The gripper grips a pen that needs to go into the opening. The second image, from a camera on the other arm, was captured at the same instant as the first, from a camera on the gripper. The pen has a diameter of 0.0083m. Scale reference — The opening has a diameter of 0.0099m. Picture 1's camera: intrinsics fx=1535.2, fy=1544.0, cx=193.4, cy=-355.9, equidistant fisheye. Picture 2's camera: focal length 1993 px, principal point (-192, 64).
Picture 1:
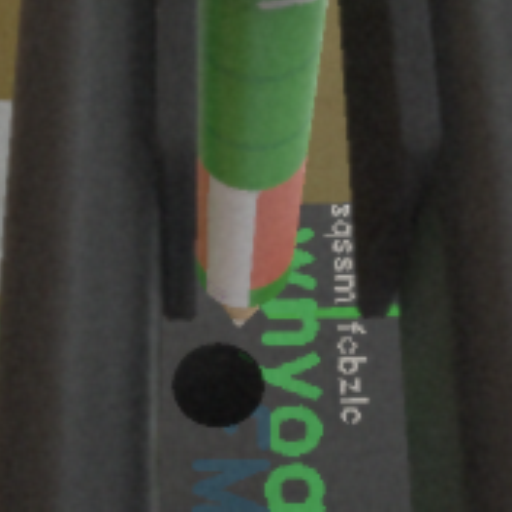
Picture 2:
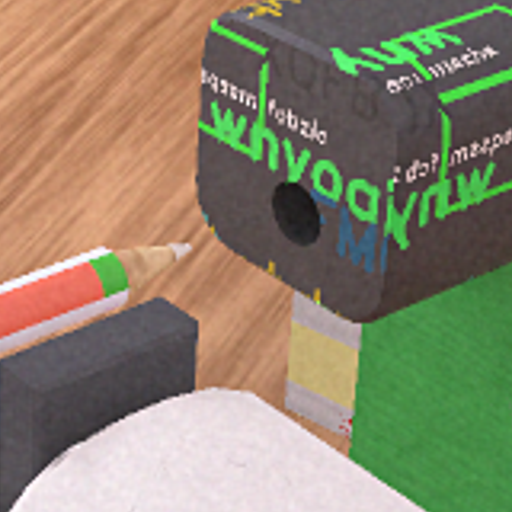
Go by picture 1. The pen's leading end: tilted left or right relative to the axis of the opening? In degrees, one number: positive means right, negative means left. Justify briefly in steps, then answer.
Leading end at (239, 322)
50 mm back along its center line: (257, 57)
If it were straight, that would be at (257, 57)
The difference has a component of 0.0 px right
At about 14.85 px/mm, that's 0.0 / 14.85 = 0.0 mm
Its rear end leans asin(0.0 / 50) = 0° that way
Final answer: 0

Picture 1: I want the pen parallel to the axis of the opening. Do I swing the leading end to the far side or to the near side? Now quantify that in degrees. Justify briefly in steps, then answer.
Leading end at (239, 322)
50 mm back along its center line: (257, 57)
If it were straight, that would be at (257, 57)
The difference has a component of 0.0 px to the near side
At about 12.69 px/mm, that's 0.0 / 12.69 = 0.0 mm
Its rear end leans asin(0.0 / 50) = 0° that way
Final answer: 0 degrees

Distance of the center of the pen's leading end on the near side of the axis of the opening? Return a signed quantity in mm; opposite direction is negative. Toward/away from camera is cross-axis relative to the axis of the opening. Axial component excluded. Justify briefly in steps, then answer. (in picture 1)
Picture 1: leading end at (239, 322), opening at (218, 385)
Picture 2: leading end at (189, 246), opening at (296, 213)
Let g be the gap along the axis, d the offset away from picture 1's camera, and s the offset to the right in picture 1
s ≈ 1.7 mm
In picture 1 it looks 6.2 mm out along the axis: 0.32 g + 0.95 d - 0.02 s = 6.2
In picture 2 it looks 15.2 mm out along the axis: 0.78 g + 0.47 d - 0.42 s = 15.2
Solving: g = 20.6 mm, d = -0.4 mm
Final answer: +0.4
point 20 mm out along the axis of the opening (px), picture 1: (221, 319)
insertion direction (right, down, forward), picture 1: [0.00, 0.72, 0.69]
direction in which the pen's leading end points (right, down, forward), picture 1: [0.00, 0.72, 0.69]
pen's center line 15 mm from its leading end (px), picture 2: (105, 278)
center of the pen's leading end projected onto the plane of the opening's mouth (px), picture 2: (299, 204)
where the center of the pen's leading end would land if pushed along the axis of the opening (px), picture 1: (234, 389)
